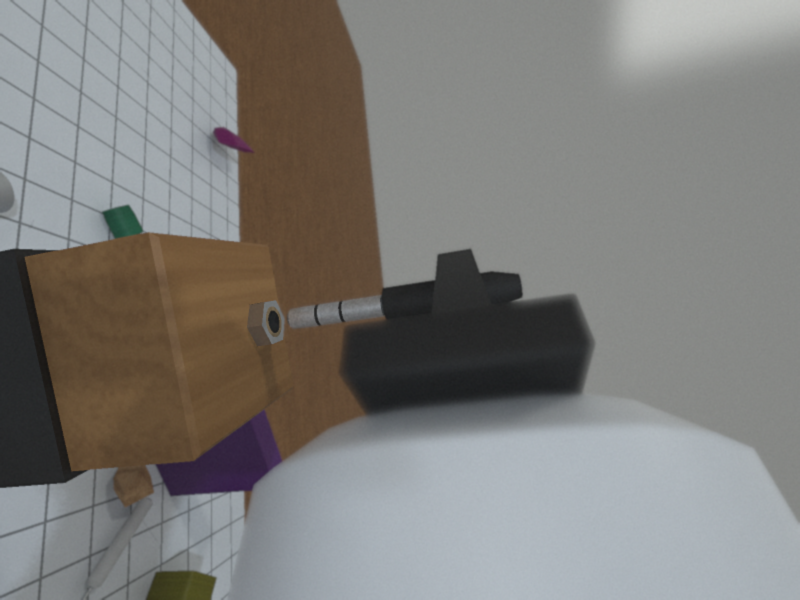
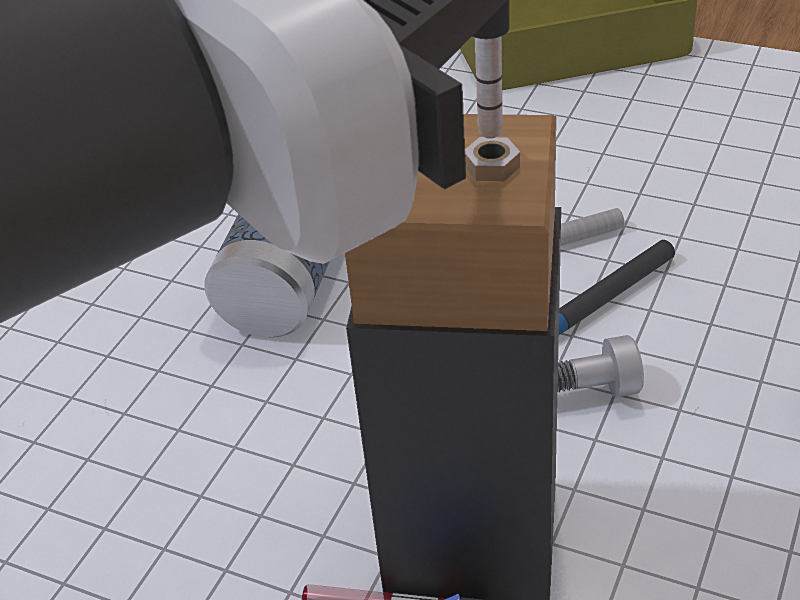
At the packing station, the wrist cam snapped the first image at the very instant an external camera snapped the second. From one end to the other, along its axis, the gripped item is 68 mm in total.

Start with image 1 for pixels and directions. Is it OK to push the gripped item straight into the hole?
Yes. It's lined up and straight, so push it straight in.
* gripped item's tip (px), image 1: (290, 319)
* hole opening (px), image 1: (274, 321)
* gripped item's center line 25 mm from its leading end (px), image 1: (369, 307)
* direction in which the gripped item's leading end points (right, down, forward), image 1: [-0.98, 0.14, 0.17]
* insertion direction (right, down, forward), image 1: [-0.98, 0.14, 0.17]
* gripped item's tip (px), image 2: (490, 133)
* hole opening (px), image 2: (491, 151)
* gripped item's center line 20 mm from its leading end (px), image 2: (488, 64)
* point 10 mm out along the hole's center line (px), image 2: (490, 118)
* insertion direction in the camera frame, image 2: [0.07, 0.74, 0.66]
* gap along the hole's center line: 5.5 mm
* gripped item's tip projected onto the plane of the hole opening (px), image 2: (490, 151)
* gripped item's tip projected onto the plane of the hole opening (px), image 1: (273, 321)
